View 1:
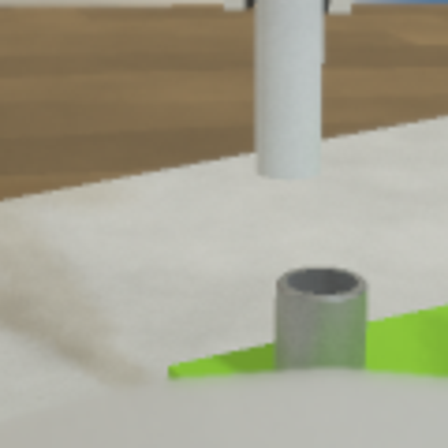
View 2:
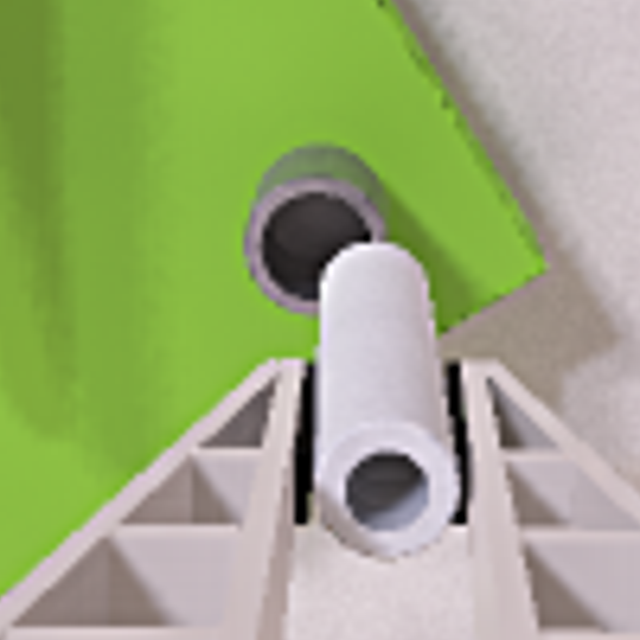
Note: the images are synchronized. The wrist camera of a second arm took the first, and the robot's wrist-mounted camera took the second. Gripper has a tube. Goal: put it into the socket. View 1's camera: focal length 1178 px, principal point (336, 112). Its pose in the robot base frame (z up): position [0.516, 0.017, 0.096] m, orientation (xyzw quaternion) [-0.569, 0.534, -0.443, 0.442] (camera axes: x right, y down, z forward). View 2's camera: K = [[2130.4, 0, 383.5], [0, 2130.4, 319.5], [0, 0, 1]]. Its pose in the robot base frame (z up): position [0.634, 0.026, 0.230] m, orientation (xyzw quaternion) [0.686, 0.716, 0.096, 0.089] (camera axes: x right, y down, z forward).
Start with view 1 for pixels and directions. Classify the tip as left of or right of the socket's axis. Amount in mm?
5.4 mm left
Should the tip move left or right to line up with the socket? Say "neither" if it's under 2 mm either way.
Right
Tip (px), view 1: (287, 171)
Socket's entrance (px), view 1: (322, 281)
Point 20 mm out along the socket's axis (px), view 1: (326, 149)
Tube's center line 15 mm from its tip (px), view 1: (288, 68)
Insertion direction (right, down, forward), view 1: [-0.03, 0.98, 0.22]
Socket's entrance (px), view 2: (316, 247)
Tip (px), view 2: (374, 294)
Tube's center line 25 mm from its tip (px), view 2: (379, 376)
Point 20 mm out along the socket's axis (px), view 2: (310, 300)
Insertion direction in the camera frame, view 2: [0.00, -0.26, 0.97]
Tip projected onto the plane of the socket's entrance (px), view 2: (374, 250)
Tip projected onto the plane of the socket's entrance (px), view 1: (285, 279)
